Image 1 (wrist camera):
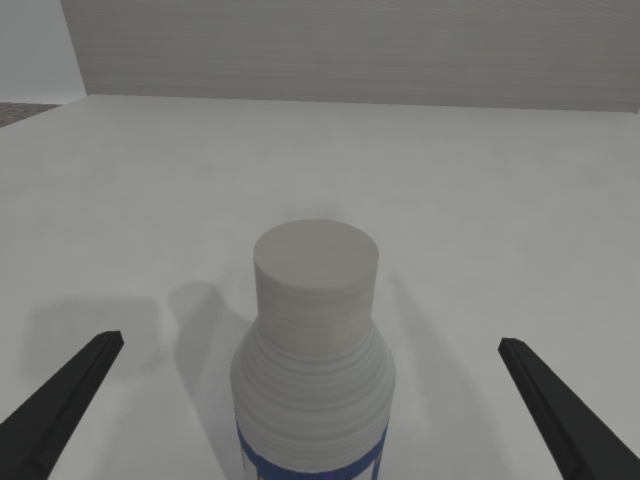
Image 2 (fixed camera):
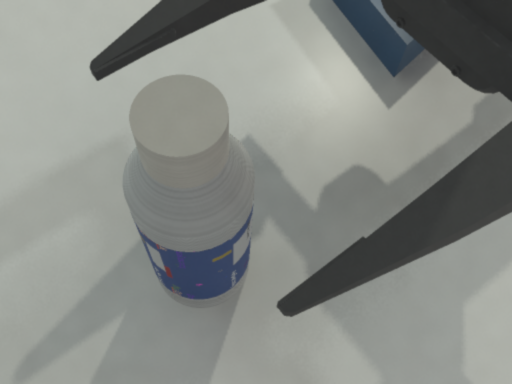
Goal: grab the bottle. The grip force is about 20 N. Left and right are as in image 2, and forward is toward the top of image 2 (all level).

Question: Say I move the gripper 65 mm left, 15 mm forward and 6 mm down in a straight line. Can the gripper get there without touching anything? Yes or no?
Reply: No
